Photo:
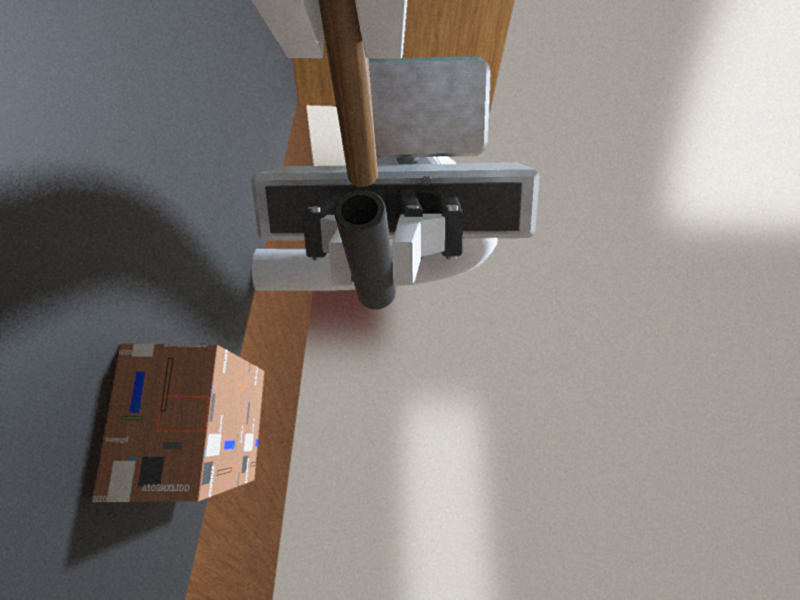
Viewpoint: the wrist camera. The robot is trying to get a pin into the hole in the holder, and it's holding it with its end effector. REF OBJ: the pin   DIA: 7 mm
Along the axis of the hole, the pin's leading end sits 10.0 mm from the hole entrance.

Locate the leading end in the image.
(362, 174)
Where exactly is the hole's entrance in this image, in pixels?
(359, 209)
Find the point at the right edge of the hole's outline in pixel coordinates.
(378, 206)
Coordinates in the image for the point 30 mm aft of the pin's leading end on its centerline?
(348, 56)
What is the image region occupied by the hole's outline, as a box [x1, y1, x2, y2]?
[341, 195, 378, 224]
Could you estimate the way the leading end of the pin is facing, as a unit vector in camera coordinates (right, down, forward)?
[0.01, 0.47, 0.88]
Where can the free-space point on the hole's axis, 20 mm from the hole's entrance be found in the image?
(347, 150)
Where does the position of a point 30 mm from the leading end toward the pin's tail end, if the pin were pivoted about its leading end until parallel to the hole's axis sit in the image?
(341, 57)
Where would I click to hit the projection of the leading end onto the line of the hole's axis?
(354, 182)
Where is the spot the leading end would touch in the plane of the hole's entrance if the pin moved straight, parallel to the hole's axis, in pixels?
(367, 202)
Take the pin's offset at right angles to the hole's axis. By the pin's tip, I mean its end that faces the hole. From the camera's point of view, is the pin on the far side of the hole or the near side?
The far side
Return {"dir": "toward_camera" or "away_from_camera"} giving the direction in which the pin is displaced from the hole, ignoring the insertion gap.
{"dir": "away_from_camera"}
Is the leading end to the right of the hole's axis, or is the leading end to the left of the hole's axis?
right
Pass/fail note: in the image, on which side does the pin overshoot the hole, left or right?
Right
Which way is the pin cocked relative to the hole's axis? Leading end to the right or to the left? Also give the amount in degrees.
left, 2°
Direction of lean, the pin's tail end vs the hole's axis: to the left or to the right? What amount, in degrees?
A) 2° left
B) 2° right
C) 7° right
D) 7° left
B
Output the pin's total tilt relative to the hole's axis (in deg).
2°
